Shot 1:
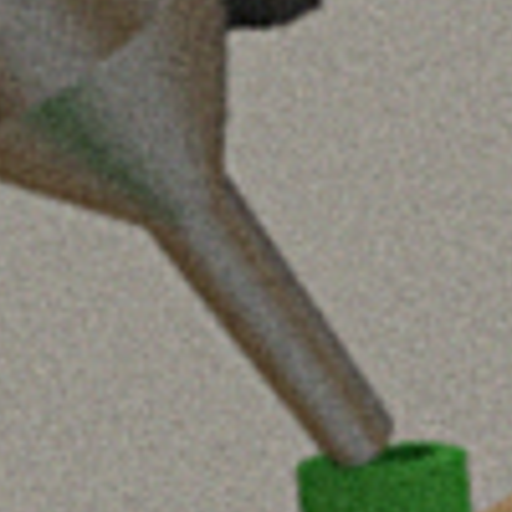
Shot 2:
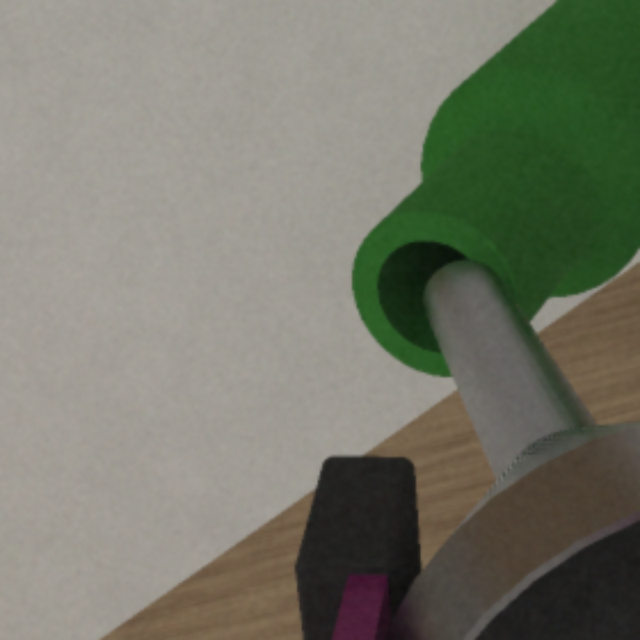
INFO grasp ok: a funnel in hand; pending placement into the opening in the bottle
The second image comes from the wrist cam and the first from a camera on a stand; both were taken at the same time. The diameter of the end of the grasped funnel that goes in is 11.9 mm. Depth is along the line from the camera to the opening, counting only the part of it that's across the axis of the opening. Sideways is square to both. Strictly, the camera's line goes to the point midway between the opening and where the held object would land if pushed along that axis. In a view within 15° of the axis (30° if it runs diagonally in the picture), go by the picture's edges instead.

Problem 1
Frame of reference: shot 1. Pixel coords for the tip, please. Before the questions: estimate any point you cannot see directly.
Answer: (361, 441)
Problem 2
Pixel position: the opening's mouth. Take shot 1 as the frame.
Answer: (380, 456)
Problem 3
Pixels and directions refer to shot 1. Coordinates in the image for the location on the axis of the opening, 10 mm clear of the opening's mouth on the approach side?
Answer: (372, 376)
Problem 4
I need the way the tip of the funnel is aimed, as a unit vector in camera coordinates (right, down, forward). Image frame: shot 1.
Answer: [0.44, 0.69, 0.58]
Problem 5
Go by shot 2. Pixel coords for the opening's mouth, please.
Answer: (434, 297)
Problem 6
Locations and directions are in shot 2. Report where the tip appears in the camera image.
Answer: (463, 297)
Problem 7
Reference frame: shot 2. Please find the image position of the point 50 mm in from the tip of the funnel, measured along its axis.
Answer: (593, 537)
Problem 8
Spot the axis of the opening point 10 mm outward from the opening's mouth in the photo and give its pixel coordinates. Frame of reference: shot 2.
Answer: (402, 333)
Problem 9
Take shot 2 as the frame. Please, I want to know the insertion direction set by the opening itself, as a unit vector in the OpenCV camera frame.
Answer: [0.26, -0.50, 0.83]
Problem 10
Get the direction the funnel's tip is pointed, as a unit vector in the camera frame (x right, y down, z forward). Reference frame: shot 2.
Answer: [-0.32, -0.54, 0.78]
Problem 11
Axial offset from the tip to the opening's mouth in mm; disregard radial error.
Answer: 2.8 mm
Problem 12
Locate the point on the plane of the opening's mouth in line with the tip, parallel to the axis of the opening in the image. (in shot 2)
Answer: (471, 287)
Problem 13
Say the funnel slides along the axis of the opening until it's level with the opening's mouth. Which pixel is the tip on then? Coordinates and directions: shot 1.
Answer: (364, 464)
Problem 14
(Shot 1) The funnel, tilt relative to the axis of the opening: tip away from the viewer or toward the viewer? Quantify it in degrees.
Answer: Away, 23°
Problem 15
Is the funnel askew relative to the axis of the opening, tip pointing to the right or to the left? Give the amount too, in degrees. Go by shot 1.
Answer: Right, 26°
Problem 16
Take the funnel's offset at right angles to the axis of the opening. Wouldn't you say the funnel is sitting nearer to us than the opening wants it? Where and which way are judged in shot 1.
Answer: Yes
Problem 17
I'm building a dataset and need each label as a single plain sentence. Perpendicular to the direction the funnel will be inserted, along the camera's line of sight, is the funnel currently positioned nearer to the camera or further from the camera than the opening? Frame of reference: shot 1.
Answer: It is positioned nearer to the camera.
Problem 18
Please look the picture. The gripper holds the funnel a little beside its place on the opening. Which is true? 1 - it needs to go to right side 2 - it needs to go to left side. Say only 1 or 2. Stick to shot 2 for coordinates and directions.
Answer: 2
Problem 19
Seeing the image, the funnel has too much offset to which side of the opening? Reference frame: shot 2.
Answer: The right
